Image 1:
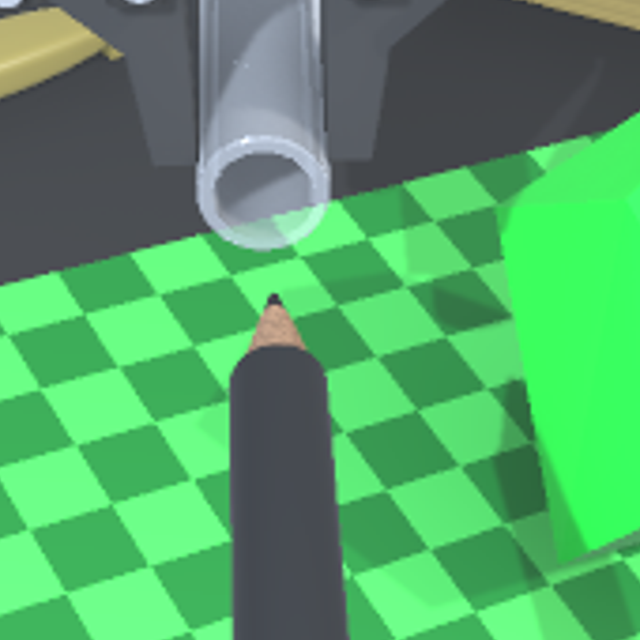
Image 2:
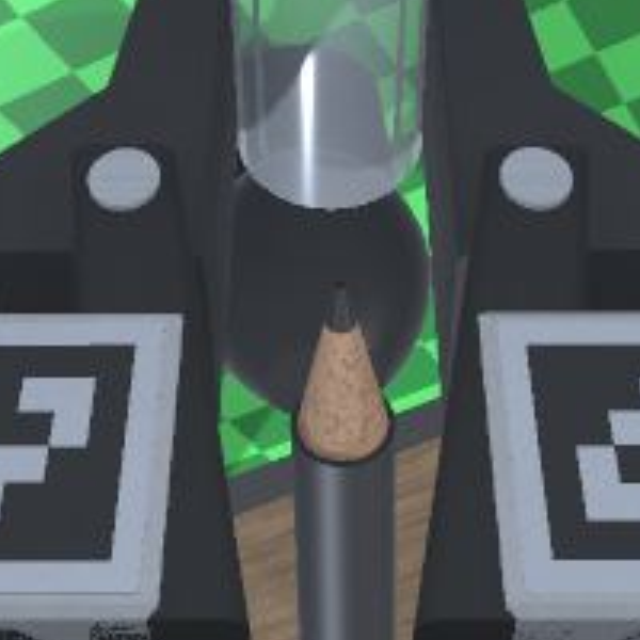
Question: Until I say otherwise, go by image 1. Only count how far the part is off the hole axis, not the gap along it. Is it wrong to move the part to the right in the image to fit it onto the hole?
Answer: Yes
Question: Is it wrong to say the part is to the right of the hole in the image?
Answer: No
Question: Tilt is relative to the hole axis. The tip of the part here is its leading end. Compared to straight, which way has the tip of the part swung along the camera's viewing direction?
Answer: Away from the camera
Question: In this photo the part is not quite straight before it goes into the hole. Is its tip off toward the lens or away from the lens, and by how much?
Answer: Away from the lens, 10°
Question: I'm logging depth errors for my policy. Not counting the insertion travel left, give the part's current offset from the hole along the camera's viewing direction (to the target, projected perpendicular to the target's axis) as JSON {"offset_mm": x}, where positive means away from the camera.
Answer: {"offset_mm": -1.4}
